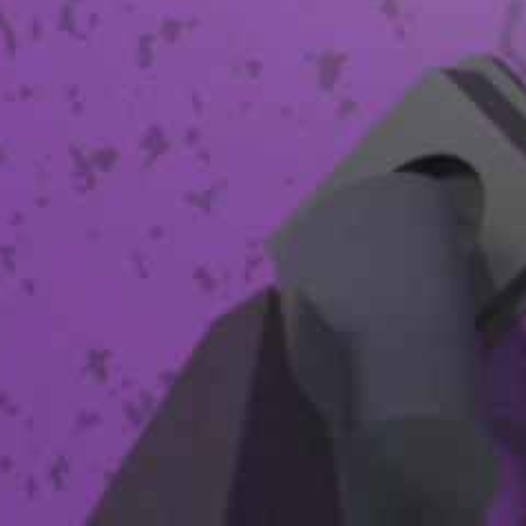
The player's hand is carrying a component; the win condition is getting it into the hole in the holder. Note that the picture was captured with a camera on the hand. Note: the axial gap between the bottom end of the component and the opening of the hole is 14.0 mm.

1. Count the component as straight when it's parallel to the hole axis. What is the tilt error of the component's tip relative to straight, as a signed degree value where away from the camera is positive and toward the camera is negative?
+16°
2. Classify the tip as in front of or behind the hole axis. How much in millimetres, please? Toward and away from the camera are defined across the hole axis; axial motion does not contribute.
0.0 mm
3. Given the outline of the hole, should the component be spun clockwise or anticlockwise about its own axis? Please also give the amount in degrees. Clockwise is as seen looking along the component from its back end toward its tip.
anticlockwise, 14°
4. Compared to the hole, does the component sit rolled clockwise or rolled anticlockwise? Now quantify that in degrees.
clockwise, 14°
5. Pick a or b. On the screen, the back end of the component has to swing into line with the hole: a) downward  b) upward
b
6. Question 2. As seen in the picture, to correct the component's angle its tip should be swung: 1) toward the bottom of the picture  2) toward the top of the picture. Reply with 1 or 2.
1
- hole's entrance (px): (411, 230)
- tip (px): (364, 243)
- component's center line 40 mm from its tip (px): (368, 490)
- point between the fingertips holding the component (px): (356, 433)
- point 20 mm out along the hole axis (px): (342, 249)
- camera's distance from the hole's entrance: 14.9 cm
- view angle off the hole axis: 21°
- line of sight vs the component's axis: 27°
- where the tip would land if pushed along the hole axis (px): (411, 230)
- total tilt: 30°
